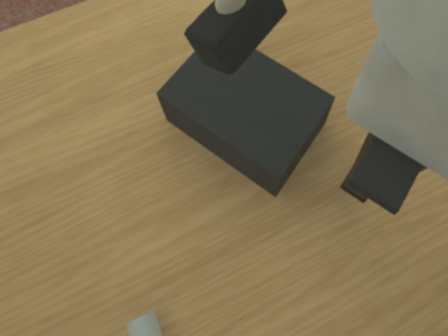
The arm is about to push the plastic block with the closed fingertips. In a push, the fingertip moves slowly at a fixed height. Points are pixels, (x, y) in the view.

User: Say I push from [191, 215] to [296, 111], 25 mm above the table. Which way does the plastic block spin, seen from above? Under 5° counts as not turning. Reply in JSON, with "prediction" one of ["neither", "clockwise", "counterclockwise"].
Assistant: {"prediction": "counterclockwise"}
